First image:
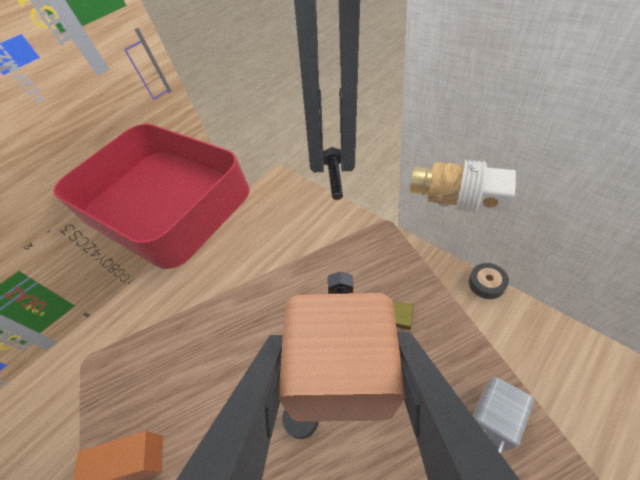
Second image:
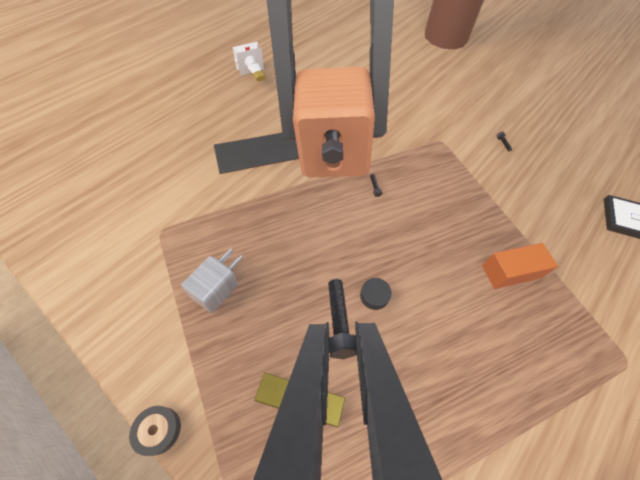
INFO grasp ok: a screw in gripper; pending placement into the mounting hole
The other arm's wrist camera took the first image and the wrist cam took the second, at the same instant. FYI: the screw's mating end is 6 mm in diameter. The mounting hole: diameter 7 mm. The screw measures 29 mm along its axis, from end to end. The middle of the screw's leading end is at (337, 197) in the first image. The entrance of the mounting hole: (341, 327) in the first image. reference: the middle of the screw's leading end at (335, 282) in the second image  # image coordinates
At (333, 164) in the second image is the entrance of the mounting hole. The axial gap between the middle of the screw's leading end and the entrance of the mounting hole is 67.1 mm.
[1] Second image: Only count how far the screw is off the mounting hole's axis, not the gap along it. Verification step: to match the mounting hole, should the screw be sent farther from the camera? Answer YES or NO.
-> YES
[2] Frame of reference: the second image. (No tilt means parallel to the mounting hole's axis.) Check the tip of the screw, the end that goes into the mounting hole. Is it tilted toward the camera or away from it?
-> Away from it
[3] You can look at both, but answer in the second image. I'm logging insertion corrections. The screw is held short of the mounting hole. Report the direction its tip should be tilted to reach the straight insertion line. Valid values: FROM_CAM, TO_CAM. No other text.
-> TO_CAM
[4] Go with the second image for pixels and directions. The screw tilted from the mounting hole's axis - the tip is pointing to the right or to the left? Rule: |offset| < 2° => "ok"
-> left
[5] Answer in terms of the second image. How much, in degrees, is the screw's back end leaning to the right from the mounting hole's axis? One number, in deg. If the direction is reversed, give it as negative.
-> 5
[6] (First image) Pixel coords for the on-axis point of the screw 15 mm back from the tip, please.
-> (334, 173)
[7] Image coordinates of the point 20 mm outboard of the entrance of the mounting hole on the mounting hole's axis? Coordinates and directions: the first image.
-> (340, 283)
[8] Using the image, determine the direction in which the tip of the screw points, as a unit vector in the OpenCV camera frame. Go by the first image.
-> [0.10, 0.88, -0.46]
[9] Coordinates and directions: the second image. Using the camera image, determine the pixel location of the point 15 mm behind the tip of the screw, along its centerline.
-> (339, 316)
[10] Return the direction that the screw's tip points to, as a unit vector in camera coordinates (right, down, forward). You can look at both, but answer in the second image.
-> [-0.08, -0.77, 0.63]
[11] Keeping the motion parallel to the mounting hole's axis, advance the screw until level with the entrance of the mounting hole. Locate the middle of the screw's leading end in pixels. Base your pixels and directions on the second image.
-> (332, 157)
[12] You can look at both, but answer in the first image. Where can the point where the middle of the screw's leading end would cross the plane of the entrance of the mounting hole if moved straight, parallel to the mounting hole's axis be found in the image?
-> (342, 322)
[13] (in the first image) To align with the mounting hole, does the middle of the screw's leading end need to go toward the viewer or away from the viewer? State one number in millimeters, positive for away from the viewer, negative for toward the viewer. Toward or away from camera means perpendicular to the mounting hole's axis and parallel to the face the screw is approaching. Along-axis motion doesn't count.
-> 4.7
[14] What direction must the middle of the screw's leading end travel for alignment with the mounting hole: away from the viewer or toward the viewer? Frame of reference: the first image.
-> away
